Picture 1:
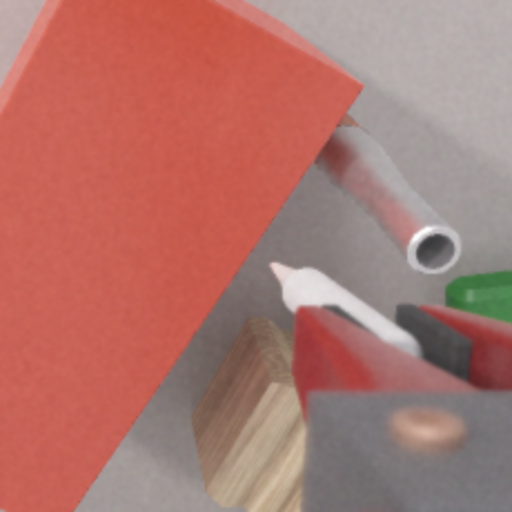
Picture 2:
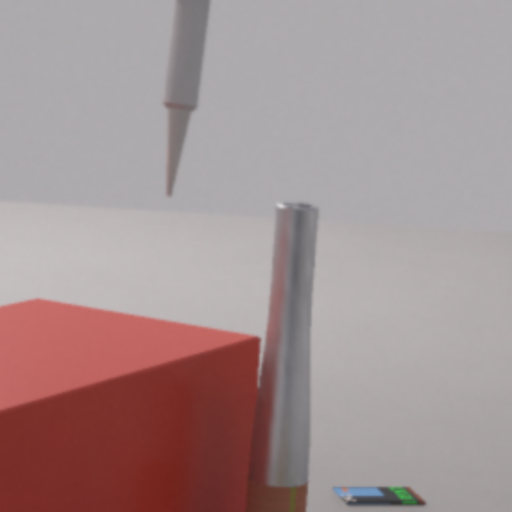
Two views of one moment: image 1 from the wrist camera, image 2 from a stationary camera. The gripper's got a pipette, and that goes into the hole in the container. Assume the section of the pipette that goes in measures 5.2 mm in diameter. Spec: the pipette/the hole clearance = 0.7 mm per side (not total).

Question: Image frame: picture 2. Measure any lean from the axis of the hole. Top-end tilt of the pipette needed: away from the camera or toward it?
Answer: The top end needs tilting 11° toward the camera.
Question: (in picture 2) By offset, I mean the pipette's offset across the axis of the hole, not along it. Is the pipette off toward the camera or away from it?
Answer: toward
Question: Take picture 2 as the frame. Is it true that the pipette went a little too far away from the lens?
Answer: No
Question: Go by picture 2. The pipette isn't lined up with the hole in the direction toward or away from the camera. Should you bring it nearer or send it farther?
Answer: Farther
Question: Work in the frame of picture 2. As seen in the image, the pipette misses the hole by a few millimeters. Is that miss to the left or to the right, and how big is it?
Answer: To the left, 27.7 mm
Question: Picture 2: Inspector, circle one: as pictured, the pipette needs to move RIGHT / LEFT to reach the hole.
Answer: Right
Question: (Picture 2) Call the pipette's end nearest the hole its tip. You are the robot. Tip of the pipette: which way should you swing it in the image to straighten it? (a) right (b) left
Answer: a
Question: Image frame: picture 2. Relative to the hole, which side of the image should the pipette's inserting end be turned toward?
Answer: Right
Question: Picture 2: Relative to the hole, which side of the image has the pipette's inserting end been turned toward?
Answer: Left
